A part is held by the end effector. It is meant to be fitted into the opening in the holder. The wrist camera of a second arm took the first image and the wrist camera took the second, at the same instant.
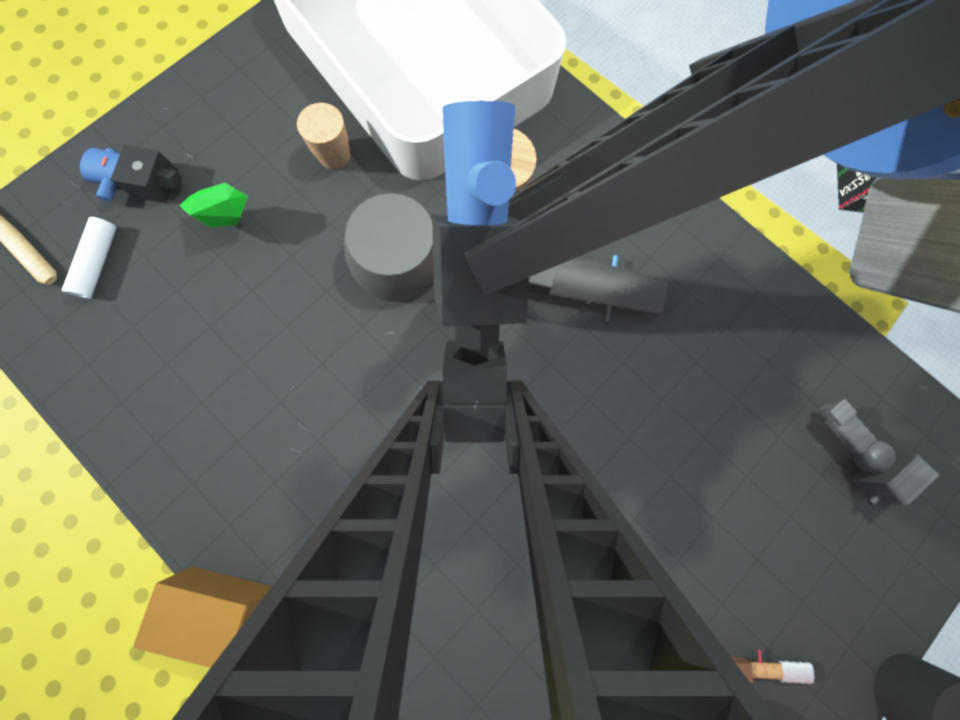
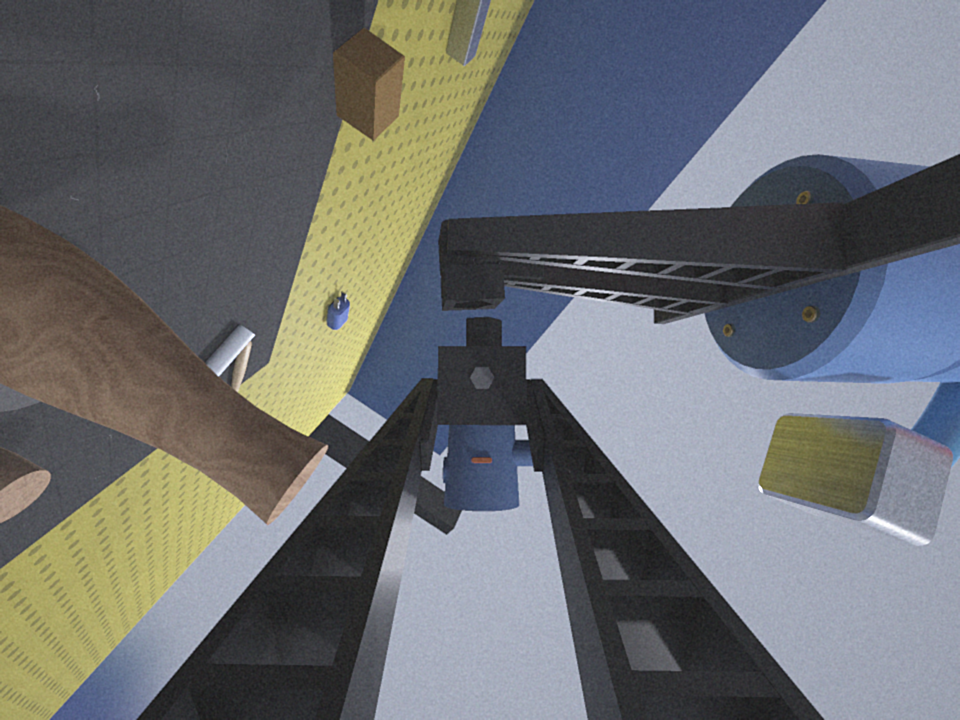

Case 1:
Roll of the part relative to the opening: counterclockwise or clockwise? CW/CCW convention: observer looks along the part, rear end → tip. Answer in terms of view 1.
Counterclockwise
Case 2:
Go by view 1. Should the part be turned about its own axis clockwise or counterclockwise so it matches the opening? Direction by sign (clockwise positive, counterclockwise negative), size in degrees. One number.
9
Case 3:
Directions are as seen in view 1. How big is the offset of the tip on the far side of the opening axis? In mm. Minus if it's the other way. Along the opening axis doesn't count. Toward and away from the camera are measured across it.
-2.8
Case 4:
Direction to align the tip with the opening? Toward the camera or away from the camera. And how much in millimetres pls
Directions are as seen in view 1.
2.8 mm away
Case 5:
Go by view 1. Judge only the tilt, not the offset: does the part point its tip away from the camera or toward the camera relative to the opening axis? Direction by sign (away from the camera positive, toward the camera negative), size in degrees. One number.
-4
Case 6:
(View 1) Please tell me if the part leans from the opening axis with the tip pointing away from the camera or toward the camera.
Toward
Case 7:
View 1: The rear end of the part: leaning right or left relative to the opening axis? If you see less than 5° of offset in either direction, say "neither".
neither
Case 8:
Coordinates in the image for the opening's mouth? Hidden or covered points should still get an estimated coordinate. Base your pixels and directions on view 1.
(474, 354)
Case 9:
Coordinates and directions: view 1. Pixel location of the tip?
(476, 343)
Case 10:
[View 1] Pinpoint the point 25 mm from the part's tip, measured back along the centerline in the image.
(477, 245)
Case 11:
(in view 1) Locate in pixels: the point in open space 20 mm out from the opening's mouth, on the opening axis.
(474, 283)
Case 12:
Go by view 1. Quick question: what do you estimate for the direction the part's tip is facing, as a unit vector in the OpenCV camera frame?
[-0.01, 0.93, 0.38]
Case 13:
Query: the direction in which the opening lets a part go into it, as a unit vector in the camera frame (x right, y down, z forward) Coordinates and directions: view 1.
[0.00, 0.90, 0.44]
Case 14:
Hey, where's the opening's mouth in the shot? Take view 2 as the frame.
(472, 305)
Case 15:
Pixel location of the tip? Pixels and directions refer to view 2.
(482, 319)
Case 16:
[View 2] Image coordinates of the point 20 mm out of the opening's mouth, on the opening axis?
(476, 371)
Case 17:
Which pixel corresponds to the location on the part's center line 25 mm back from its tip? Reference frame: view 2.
(482, 403)
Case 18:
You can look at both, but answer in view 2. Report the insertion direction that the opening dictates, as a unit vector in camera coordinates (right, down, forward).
[-0.06, -0.99, 0.08]
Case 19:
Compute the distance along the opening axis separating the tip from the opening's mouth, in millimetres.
4.6
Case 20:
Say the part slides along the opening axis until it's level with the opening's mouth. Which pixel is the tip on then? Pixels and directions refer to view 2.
(481, 304)
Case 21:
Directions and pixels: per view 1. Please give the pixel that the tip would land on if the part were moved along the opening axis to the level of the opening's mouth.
(476, 359)
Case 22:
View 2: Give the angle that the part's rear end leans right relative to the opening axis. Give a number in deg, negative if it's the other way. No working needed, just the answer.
-4
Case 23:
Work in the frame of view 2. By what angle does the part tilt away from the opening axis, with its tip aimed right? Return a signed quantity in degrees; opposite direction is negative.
4
